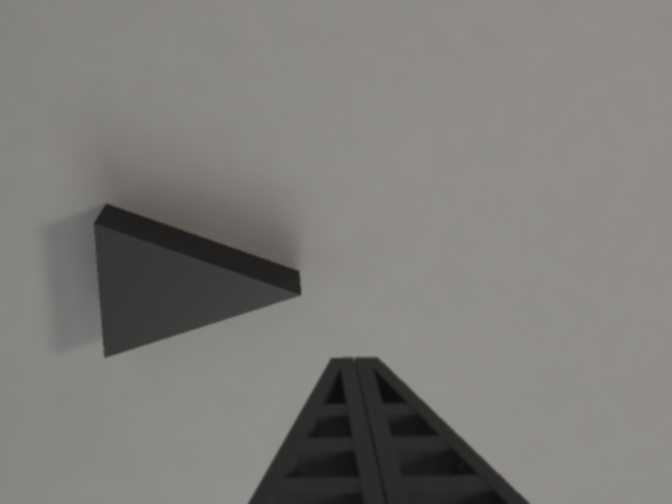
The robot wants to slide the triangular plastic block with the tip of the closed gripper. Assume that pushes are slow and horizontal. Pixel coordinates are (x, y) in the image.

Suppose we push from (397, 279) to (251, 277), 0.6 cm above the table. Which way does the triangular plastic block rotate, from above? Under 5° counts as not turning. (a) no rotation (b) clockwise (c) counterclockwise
a
